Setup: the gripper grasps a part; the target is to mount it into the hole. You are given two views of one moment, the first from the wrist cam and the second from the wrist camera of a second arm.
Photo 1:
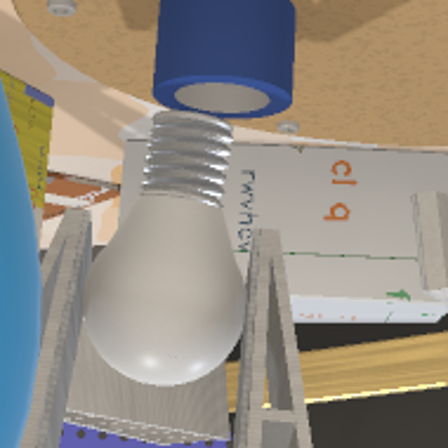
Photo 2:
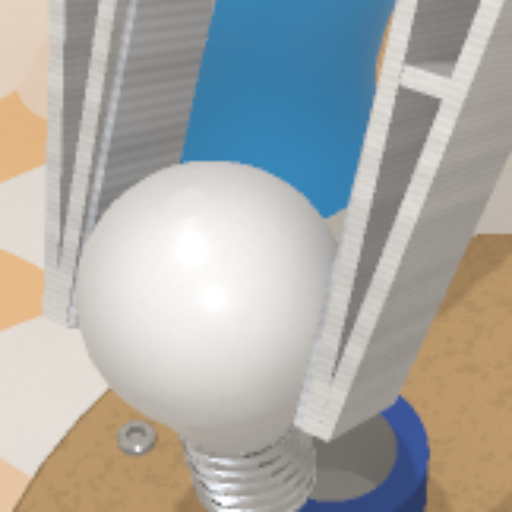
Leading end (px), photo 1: [193, 120]
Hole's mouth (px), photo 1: [222, 98]
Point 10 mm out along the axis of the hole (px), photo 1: [217, 170]
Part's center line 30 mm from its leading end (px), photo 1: [159, 332]
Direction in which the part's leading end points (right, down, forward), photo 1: [0.16, -0.98, 0.09]
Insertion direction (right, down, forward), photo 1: [0.06, -0.98, 0.16]
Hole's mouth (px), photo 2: [330, 447]
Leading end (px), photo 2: [256, 477]
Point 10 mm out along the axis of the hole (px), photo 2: [330, 380]
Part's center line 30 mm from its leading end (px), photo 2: [203, 263]
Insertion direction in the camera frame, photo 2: [0.08, 0.66, 0.75]
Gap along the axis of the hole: 1.2 mm
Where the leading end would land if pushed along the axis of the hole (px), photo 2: [256, 485]
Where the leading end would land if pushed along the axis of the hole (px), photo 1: [194, 112]

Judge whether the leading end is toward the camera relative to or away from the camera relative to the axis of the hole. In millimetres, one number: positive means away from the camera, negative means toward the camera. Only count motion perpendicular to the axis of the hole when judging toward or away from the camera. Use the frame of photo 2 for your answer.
-4.3

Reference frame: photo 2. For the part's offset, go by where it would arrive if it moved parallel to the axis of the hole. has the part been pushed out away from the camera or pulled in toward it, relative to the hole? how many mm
pulled in toward the camera, 4.3 mm

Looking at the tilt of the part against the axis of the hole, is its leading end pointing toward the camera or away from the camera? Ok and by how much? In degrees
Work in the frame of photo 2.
Away, 1°

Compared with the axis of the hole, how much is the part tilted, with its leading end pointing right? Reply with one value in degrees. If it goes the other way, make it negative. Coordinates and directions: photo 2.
6

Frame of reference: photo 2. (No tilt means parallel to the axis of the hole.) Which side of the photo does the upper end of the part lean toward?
The left.
